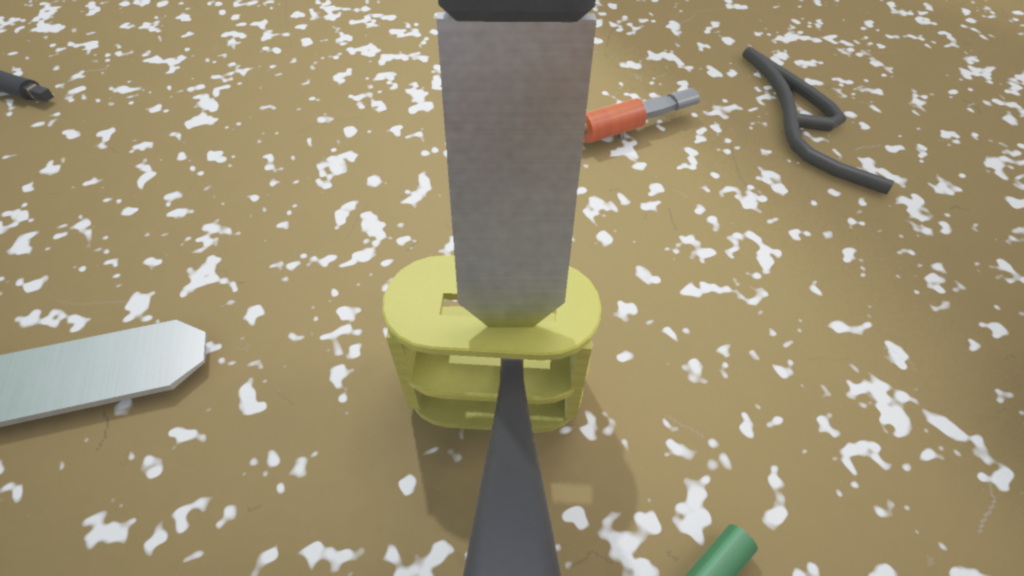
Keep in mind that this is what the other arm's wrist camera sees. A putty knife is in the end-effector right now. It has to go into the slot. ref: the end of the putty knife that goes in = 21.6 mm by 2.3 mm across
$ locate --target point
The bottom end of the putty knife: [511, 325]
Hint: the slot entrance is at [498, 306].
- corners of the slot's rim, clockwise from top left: [442, 292], [556, 298], [556, 321], [439, 314]
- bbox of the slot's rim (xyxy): [439, 292, 556, 321]
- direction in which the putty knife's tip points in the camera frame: [-0.01, 0.72, 0.69]
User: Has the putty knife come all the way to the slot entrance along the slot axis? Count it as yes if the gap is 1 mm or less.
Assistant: yes
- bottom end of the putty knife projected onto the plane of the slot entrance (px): [511, 326]
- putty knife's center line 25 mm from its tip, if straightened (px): [511, 247]
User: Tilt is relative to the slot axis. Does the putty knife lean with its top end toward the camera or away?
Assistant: away
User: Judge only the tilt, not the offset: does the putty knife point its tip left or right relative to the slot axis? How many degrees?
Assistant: 1 degree left
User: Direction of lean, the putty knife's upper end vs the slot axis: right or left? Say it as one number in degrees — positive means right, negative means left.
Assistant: 1
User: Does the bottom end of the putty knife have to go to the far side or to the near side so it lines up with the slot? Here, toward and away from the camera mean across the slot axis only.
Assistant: far side
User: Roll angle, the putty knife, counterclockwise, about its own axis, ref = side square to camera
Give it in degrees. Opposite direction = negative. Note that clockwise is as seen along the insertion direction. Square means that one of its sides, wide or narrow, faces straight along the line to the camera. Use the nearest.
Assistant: 2
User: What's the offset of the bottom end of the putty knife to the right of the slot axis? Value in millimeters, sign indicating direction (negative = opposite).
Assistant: 2.7
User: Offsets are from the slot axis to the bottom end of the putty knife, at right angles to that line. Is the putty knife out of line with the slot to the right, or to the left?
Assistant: right
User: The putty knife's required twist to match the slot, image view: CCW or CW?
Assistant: CW
